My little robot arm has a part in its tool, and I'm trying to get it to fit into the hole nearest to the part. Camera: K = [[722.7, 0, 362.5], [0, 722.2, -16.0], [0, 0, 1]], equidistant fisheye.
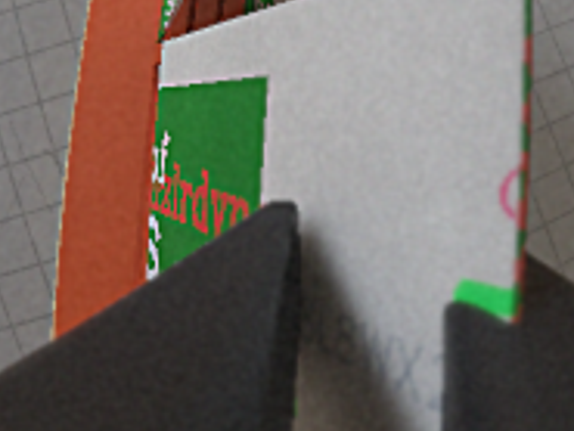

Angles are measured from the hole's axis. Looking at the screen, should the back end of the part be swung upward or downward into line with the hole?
upward
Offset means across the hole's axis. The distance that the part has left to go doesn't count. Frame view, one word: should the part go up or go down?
up
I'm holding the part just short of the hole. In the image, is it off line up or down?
down
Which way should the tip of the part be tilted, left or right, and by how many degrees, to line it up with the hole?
Right, 10.5 degrees
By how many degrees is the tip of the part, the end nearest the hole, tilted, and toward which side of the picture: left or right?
10.5° to the left
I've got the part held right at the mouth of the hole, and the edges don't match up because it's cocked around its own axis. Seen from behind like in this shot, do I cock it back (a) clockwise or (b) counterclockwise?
a
